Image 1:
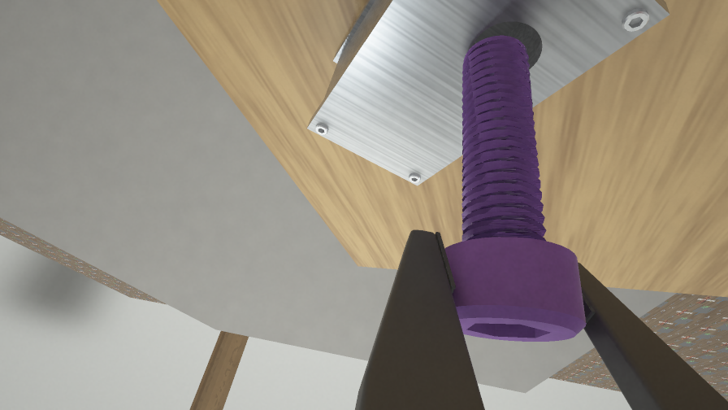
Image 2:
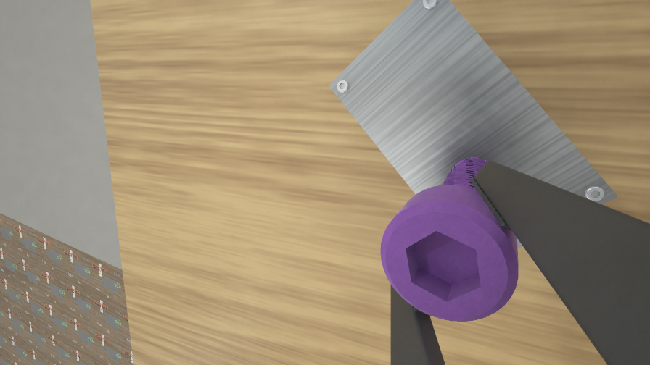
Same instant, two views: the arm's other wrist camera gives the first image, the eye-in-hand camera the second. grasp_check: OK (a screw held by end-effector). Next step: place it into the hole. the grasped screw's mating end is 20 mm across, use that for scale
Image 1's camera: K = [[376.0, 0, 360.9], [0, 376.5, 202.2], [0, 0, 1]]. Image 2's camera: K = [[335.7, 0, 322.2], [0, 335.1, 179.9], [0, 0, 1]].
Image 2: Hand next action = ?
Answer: Tilt the screw's tail end 6° to the right and 3° toward the top of the picture, pivoting on its tip. Move the screw 1.3 mm to the right and 3.4 mm toward the bottom of the picture. Then guide it straight in.
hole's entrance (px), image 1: [505, 52]
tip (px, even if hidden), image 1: [494, 59]
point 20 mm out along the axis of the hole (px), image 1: [504, 96]
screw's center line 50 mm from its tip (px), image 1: [500, 198]
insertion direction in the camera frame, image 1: [0.21, -0.84, 0.50]
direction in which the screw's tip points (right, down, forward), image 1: [0.13, -0.89, 0.44]
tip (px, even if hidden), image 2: [473, 178]
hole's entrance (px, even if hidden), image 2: [476, 185]
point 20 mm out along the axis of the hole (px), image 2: [477, 196]
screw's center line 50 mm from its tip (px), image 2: [459, 217]
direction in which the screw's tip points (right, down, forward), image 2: [0.47, -0.25, 0.85]
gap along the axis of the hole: 1.2 mm
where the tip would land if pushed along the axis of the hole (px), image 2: [473, 177]
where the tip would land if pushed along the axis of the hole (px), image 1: [494, 57]
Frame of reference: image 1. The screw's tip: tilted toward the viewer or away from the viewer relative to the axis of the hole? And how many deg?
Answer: toward, 5°
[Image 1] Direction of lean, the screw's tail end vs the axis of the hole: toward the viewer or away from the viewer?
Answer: away
